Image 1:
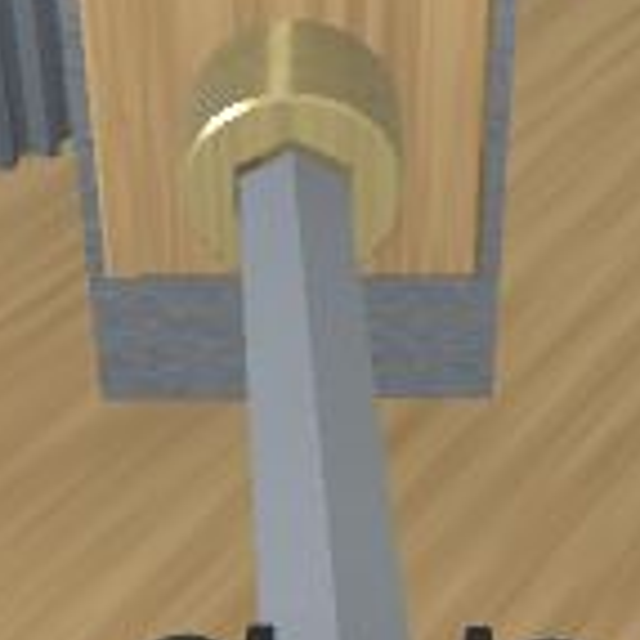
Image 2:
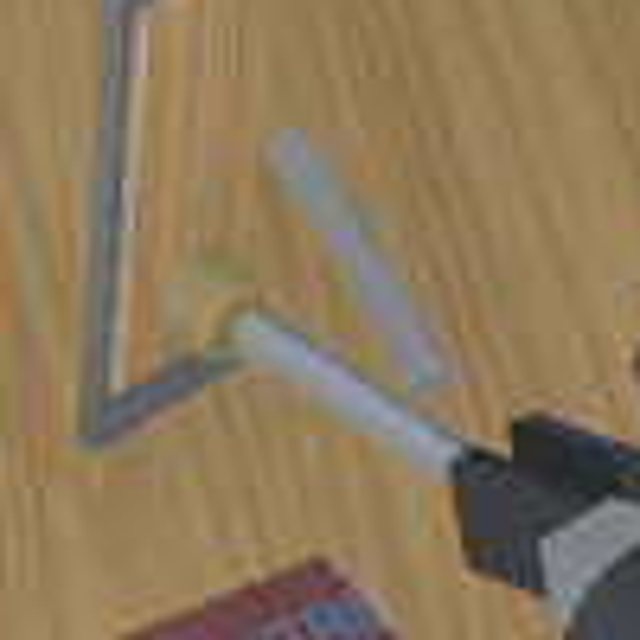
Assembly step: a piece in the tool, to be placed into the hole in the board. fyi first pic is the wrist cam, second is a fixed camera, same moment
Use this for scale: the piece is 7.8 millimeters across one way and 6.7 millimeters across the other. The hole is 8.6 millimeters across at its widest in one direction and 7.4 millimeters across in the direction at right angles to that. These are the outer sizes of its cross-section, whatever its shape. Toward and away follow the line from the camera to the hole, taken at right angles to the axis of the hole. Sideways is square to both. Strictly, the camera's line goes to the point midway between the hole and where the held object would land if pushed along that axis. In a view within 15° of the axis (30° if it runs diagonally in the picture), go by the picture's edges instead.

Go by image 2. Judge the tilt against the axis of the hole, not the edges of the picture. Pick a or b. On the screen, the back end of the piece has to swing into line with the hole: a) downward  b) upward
a
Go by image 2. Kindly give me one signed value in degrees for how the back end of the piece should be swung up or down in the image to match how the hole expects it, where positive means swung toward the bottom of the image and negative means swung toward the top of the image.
+3°
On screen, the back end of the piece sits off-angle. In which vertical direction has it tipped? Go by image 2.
Up
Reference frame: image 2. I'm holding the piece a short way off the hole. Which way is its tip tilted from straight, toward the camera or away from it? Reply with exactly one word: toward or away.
toward
